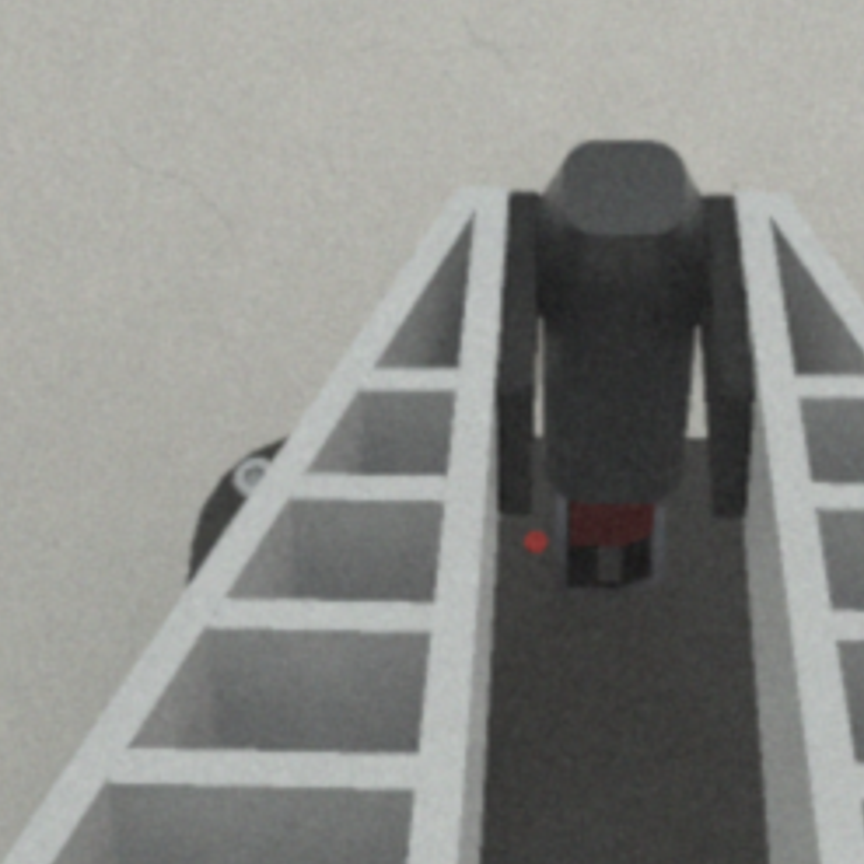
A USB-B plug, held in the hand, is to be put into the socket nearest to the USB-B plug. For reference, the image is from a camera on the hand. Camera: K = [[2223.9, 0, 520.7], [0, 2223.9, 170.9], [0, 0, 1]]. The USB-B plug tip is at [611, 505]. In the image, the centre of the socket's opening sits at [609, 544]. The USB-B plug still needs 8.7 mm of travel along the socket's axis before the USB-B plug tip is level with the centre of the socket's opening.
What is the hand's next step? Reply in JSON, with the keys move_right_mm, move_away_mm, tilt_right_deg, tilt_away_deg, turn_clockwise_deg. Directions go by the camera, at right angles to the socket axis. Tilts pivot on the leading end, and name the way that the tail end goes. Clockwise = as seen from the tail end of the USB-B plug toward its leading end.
{"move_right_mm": 0.0, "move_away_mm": -0.1, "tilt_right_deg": 0, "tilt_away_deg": 0, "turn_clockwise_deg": 0}
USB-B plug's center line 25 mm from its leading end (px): [616, 377]
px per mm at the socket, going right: 10.9
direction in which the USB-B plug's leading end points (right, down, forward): [0.02, 0.53, 0.85]
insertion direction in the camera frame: [0.01, 0.53, 0.85]
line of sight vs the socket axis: 23°
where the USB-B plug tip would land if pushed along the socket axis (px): [609, 543]
